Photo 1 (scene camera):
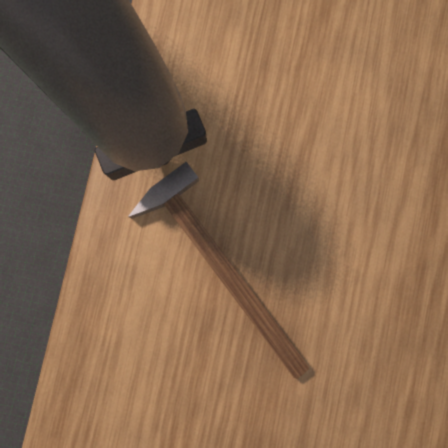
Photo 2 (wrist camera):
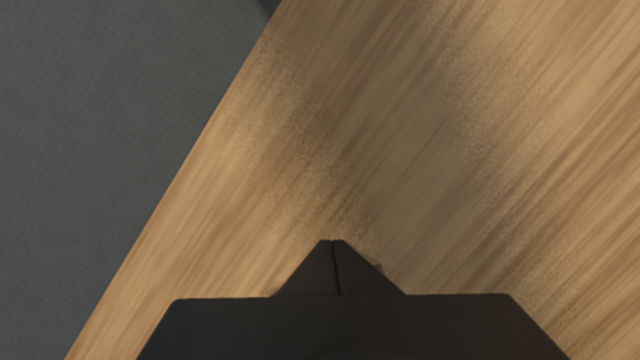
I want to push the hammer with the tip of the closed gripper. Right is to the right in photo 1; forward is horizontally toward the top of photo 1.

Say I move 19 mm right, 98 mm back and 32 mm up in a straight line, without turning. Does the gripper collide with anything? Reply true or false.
true
